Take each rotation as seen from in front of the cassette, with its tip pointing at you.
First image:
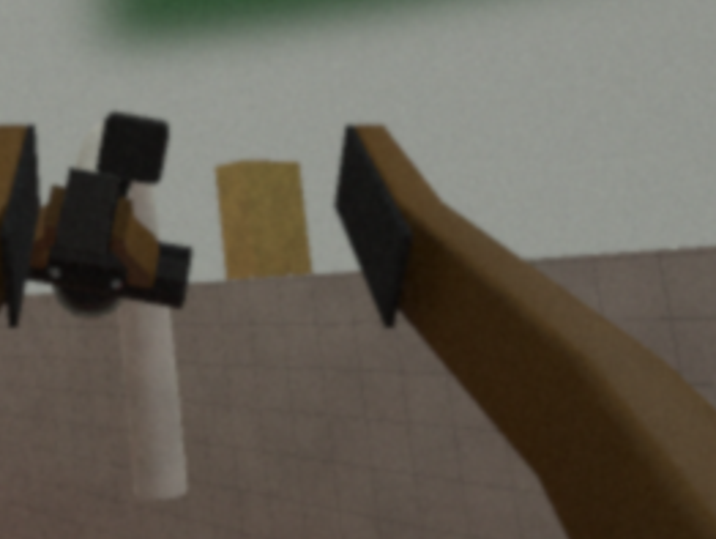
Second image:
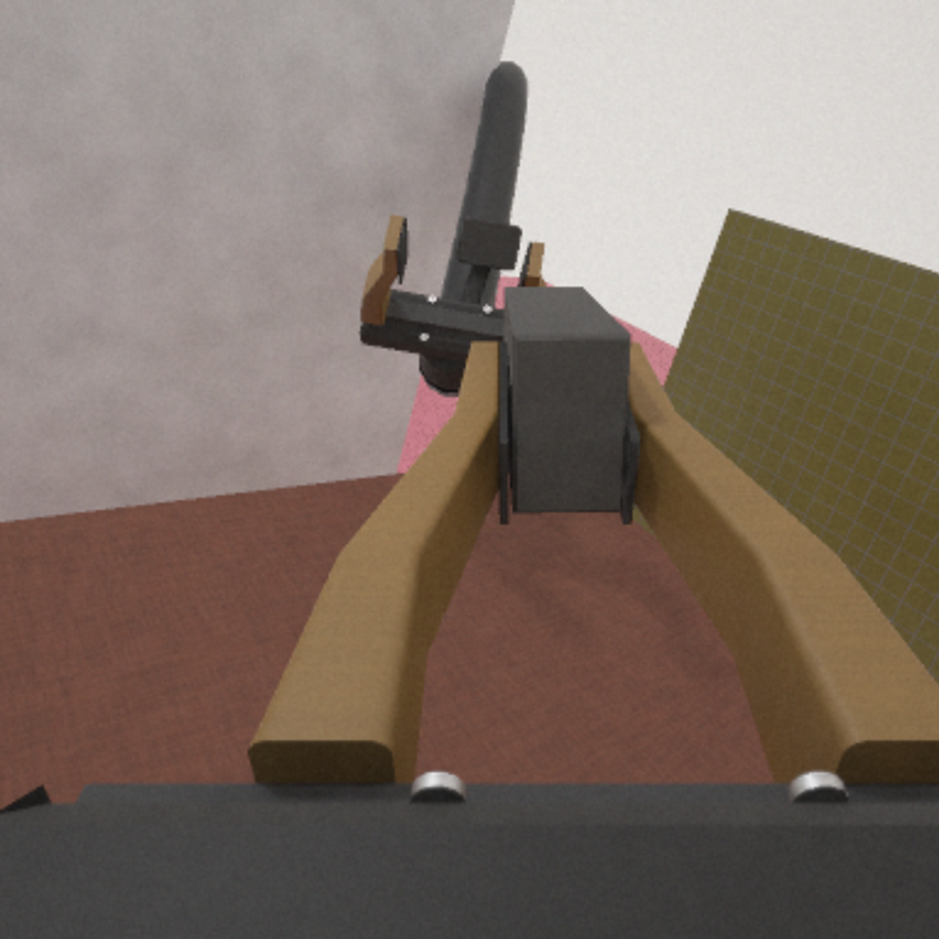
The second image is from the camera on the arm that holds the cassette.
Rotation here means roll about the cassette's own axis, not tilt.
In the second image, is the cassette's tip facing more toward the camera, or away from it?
Away
